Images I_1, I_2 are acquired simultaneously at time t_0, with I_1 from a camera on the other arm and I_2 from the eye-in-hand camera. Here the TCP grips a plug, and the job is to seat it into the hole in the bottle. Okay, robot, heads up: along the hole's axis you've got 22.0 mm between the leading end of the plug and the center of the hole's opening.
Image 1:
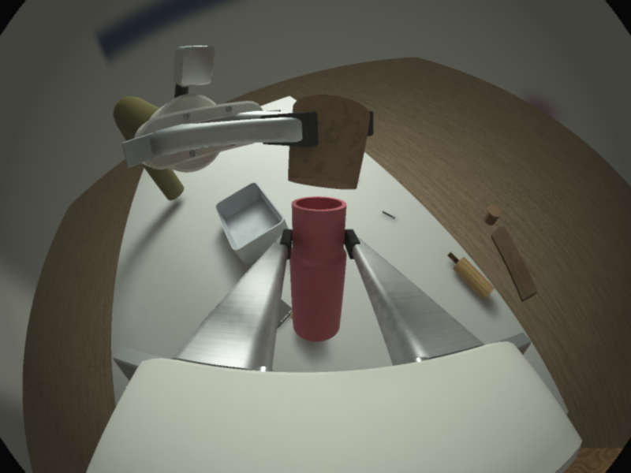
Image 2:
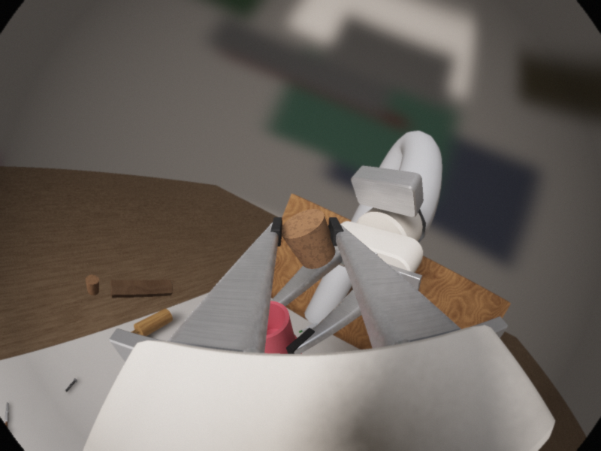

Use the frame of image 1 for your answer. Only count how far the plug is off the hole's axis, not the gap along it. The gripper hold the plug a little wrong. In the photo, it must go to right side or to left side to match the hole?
Left side
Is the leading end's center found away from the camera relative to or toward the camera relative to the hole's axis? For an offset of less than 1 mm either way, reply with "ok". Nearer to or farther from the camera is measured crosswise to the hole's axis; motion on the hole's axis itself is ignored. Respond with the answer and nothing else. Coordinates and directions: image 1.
toward
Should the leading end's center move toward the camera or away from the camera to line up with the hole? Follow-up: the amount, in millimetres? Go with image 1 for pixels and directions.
away, 54.1 mm
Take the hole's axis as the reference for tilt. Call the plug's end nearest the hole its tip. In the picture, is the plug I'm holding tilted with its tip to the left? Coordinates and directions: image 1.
Yes
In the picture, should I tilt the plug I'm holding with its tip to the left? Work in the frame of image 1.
No
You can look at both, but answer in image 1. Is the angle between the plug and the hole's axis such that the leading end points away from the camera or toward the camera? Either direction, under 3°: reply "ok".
toward
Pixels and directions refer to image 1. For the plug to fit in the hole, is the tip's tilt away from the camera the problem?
No
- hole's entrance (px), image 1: (319, 202)
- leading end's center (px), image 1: (322, 184)
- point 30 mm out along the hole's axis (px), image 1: (320, 154)
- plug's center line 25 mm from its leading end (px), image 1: (329, 122)
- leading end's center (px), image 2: (318, 255)
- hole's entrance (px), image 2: (263, 318)
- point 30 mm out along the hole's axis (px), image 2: (251, 284)
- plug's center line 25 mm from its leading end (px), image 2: (304, 228)
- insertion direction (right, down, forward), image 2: [0.13, 0.90, 0.42]
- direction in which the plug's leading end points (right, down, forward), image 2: [0.40, 0.78, 0.48]
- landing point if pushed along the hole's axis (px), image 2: (320, 279)
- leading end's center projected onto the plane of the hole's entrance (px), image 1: (320, 237)
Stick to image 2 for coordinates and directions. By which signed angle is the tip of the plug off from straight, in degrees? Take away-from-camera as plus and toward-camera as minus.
+4°
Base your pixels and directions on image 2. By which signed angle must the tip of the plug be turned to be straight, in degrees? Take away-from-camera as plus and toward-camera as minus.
-4°
